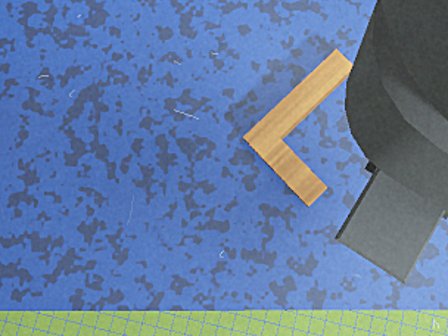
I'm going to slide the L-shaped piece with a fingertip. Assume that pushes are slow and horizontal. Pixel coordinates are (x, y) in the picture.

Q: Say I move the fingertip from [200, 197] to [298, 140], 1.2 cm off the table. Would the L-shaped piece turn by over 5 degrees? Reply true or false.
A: true
